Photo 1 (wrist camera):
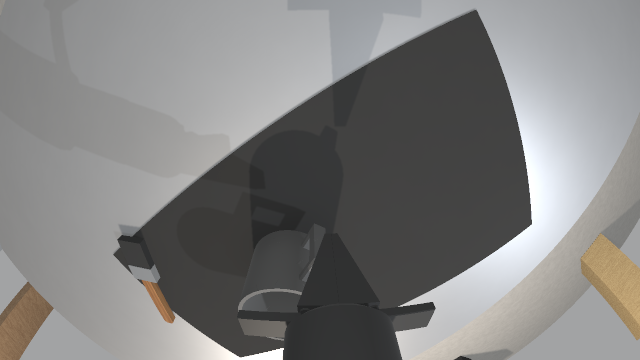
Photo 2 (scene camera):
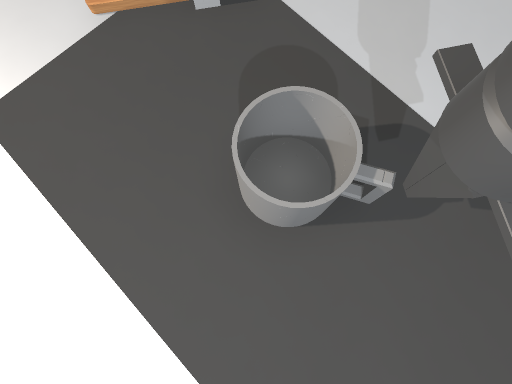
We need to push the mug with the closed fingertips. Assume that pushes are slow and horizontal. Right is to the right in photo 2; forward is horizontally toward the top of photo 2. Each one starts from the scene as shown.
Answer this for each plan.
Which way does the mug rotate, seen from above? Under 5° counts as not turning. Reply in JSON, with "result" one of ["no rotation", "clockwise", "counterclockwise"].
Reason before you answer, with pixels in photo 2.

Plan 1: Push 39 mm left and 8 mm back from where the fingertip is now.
Center of mass: [297, 169]
Path: [416, 188] to [360, 200]
Looking along the push, its line passes 39 mm left of the center of mass.
Pushing on the left turns it clockwise.
Answer: {"result": "clockwise"}

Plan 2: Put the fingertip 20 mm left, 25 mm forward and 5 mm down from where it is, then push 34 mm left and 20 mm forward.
Center of mass: [297, 169]
Path: [380, 156] to [331, 130]
Looking along the push, its line passes 31 mm right of the center of mass.
Pushing on the right turns it counterclockwise.
Answer: {"result": "counterclockwise"}

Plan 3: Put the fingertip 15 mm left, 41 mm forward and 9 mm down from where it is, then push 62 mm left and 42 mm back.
Center of mass: [297, 169]
Path: [383, 138] to [303, 193]
Looking along the push, its line passes 21 mm left of the center of mass.
Pushing on the left turns it clockwise.
Answer: {"result": "clockwise"}
